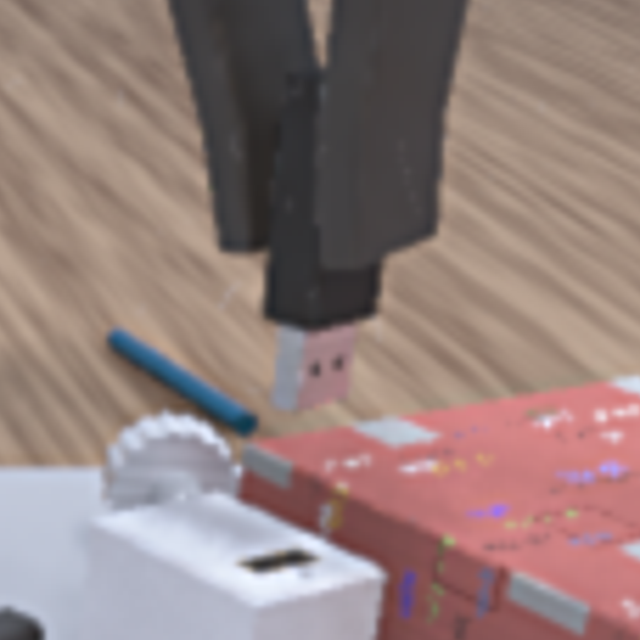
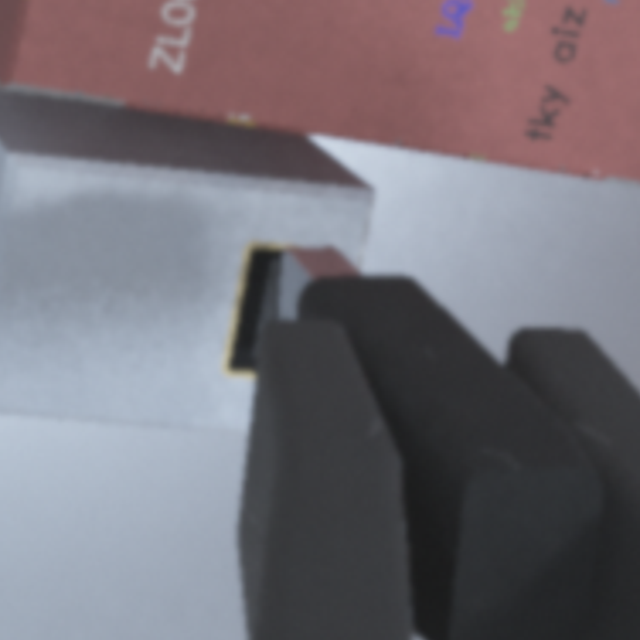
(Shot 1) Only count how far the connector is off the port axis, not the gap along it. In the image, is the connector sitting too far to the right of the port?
Yes

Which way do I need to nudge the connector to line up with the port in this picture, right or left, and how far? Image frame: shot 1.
Left, 1.2 mm

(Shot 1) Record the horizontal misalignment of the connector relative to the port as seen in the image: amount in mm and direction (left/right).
1.2 mm right

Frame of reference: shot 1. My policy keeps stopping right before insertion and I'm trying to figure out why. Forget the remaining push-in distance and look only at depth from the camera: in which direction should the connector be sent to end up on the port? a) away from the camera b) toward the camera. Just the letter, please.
b

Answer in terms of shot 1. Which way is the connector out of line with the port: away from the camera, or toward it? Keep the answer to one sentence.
It is out of line away from the camera.

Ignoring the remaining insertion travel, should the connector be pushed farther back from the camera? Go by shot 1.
No.

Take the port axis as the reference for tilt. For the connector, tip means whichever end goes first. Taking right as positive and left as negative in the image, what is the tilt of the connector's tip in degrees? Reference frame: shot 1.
2°

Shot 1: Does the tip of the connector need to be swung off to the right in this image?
No.

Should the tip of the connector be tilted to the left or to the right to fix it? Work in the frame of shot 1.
The tip should be tilted to the left.
